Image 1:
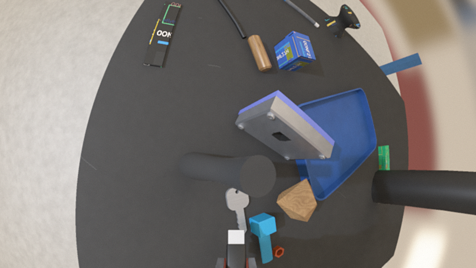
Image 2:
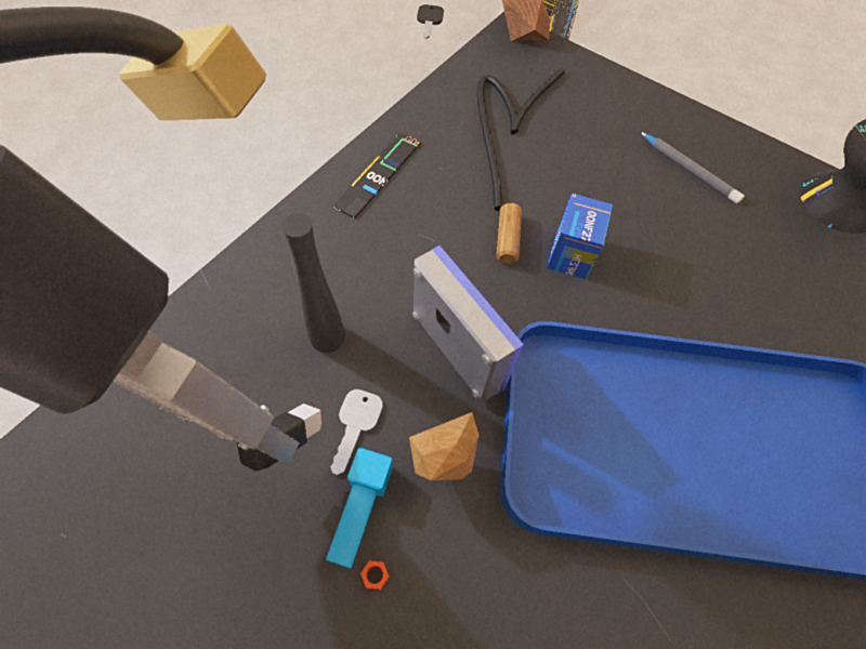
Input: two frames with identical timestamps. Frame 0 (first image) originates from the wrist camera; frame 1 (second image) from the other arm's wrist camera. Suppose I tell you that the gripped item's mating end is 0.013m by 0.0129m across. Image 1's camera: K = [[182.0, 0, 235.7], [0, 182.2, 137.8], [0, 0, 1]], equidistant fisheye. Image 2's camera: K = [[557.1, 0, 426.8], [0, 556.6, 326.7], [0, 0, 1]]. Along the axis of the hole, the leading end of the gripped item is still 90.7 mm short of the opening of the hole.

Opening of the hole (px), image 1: (280, 136)
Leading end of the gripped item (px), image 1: (236, 231)
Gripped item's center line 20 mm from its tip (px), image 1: (236, 253)
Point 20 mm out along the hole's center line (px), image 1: (272, 156)
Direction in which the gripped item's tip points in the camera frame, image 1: [0.00, -0.77, 0.64]
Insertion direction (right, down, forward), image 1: [0.42, -0.86, 0.30]
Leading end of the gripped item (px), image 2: (313, 417)
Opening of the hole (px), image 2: (442, 322)
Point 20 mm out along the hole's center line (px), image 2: (414, 339)
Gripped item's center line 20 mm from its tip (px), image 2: (285, 433)
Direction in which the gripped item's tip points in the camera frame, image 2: [0.57, -0.31, 0.76]
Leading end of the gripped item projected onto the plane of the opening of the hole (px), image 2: (446, 336)
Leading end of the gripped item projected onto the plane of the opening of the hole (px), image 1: (276, 140)

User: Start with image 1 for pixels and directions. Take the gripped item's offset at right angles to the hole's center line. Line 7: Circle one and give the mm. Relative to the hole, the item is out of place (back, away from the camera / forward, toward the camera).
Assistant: Back, away from the camera, 11.7 mm

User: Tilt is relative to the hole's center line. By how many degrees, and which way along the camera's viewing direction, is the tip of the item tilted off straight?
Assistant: 21° away from the camera

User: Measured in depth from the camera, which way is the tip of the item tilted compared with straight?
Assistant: Away from the camera

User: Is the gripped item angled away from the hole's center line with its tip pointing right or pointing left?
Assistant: Left

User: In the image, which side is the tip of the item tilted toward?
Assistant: Left

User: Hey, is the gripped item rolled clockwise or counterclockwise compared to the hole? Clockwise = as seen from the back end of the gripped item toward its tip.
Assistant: Counterclockwise

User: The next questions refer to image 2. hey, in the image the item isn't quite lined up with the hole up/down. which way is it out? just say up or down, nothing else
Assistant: down

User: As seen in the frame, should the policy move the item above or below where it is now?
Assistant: Above
